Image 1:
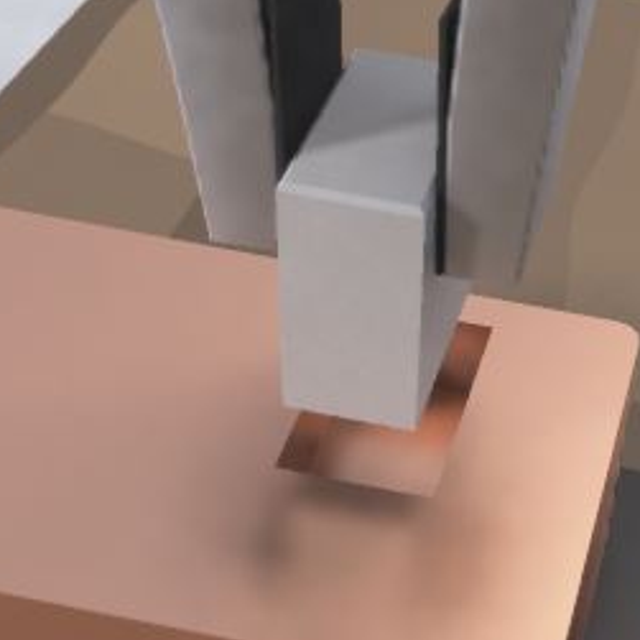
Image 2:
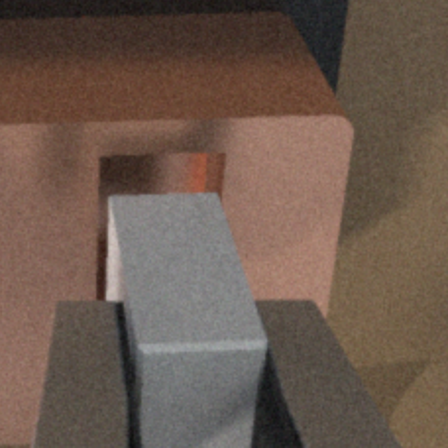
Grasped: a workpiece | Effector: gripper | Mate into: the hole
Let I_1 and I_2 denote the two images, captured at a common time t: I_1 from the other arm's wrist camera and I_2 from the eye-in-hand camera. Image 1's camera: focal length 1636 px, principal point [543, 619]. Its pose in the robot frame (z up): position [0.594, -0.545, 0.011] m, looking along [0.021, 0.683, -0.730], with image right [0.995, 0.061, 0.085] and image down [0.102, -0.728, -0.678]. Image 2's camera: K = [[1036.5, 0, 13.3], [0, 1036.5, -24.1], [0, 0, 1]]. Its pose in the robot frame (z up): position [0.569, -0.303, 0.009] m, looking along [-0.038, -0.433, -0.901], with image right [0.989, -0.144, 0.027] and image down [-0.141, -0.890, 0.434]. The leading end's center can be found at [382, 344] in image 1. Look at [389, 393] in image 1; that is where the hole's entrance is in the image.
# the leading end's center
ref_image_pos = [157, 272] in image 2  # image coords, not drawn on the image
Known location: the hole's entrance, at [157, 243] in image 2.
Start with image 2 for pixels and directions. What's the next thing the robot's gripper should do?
It's lined up and straight, so push it straight in.
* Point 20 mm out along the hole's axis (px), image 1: [392, 241]
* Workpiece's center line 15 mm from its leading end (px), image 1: [385, 226]
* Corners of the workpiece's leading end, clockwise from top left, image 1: [357, 266], [465, 287], [410, 431], [290, 407]
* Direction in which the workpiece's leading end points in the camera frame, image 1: [-0.09, 0.68, 0.73]
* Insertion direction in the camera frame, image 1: [-0.08, 0.68, 0.73]
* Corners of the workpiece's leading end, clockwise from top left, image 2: [113, 196], [210, 193], [198, 342], [109, 345]
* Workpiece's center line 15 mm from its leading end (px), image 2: [177, 356]
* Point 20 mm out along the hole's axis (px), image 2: [182, 350]
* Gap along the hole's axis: 6 mm
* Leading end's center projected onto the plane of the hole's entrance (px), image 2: [151, 241]
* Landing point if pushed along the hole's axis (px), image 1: [381, 390]
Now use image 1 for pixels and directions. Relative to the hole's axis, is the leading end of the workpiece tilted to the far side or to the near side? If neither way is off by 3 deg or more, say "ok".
ok
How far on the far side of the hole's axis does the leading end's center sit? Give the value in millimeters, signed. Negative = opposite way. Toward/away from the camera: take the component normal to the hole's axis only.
1
